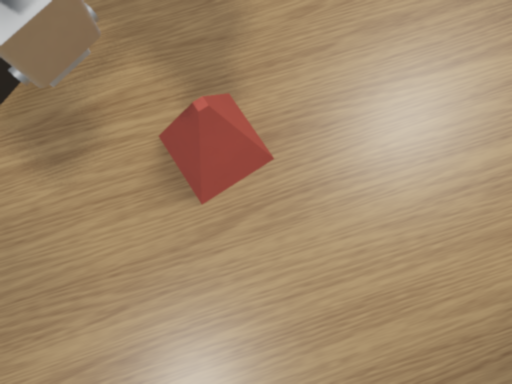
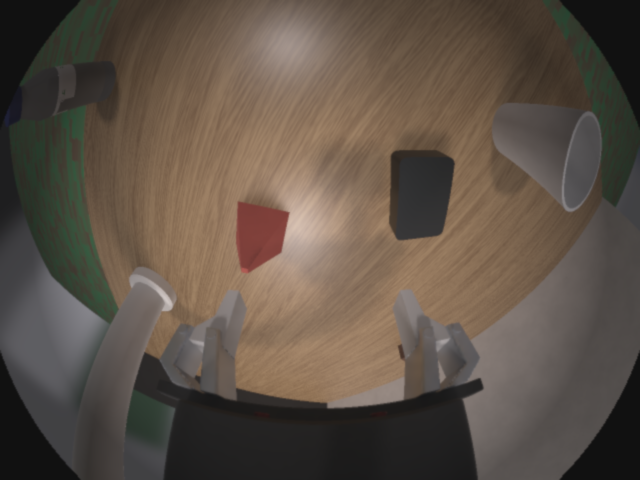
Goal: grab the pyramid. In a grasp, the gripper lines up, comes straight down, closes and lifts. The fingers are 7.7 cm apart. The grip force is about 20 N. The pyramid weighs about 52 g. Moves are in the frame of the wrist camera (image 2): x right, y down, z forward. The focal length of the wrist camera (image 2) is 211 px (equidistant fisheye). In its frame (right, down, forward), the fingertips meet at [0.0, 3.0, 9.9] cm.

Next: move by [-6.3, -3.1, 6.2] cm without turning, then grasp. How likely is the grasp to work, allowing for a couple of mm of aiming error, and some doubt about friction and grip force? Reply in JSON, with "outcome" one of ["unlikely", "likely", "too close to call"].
{"outcome": "unlikely"}

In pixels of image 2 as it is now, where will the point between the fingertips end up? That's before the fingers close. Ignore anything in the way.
[241, 239]

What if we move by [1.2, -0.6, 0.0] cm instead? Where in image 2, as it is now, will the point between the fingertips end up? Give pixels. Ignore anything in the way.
[344, 290]

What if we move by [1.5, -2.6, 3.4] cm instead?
[343, 246]
